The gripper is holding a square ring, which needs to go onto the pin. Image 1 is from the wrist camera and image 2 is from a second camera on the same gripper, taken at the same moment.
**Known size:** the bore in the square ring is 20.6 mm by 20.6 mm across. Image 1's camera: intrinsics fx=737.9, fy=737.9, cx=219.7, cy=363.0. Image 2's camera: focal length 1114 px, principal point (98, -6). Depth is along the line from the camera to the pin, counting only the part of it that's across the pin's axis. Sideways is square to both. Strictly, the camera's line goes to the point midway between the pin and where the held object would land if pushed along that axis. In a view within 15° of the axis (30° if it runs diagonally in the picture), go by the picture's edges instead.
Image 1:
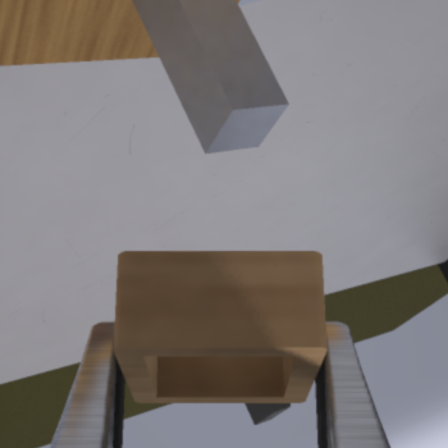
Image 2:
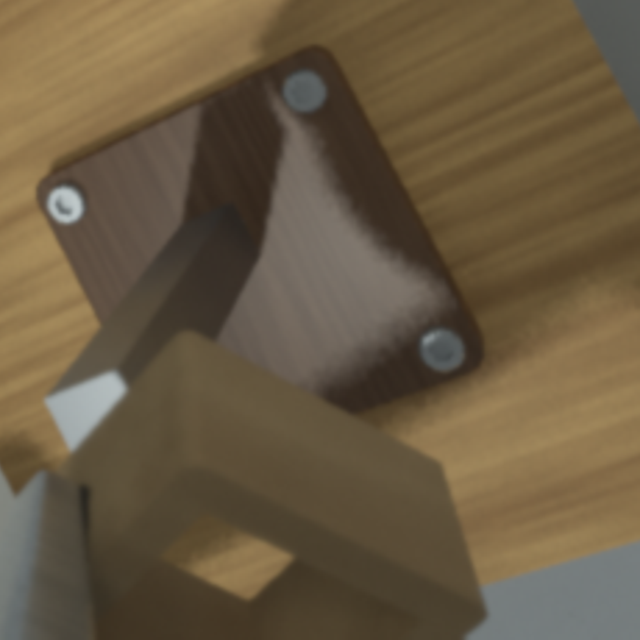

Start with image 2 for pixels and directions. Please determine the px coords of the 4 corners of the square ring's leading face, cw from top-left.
(183, 323), (448, 463), (257, 637), (8, 521)
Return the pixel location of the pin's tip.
(100, 424)
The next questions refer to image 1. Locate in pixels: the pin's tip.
(246, 129)
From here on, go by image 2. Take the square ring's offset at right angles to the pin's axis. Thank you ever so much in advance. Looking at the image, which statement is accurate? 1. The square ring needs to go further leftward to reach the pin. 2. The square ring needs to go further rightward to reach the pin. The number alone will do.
1
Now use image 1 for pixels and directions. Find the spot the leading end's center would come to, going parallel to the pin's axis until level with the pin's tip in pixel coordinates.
(178, 201)
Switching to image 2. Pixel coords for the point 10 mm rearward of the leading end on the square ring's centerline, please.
(232, 595)
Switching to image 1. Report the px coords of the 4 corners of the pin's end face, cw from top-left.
(233, 110), (289, 104), (258, 146), (205, 154)
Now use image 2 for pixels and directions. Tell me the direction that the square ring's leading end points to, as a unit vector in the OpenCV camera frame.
[0.03, -0.43, 0.90]
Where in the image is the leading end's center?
(223, 493)
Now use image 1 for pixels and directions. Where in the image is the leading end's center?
(220, 291)
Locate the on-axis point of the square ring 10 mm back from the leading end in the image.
(220, 353)
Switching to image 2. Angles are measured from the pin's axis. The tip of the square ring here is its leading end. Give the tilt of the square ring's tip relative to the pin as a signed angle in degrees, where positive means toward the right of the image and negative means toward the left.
-22°
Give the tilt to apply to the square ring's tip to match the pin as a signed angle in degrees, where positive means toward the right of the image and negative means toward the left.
+22°
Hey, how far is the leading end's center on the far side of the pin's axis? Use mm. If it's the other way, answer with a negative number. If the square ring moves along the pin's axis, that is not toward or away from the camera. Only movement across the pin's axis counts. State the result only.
-11.6
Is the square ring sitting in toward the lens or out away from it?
in
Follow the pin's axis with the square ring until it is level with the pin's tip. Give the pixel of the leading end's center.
(257, 407)
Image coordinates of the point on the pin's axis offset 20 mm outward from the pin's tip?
(31, 530)
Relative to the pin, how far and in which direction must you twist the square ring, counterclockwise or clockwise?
Twist it 25° clockwise.
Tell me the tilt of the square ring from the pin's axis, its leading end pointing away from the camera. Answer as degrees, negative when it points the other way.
-10
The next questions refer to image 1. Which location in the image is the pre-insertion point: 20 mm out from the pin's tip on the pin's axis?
(306, 251)
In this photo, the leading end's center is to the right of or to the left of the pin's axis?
left
